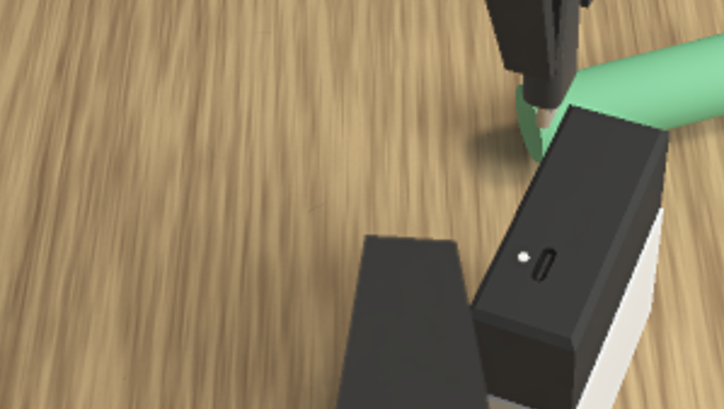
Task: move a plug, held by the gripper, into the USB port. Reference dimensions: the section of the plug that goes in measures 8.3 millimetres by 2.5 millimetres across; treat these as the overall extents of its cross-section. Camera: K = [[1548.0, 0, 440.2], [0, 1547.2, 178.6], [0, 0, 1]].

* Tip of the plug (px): [548, 113]
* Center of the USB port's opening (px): [543, 264]
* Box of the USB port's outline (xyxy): [531, 247, 556, 281]
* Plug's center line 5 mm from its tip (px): [549, 93]
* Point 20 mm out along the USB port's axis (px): [546, 199]
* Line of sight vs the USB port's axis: 37 deg
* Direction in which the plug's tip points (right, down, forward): [0.03, 0.65, 0.76]
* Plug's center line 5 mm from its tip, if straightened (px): [549, 93]
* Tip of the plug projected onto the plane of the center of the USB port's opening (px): [543, 264]
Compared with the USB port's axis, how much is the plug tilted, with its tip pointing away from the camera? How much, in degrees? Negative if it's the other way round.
0
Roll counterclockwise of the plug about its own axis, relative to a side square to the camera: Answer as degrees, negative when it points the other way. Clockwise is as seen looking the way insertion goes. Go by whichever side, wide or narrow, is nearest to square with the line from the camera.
-19
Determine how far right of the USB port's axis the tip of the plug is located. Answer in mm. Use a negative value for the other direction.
0.0
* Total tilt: 0 deg
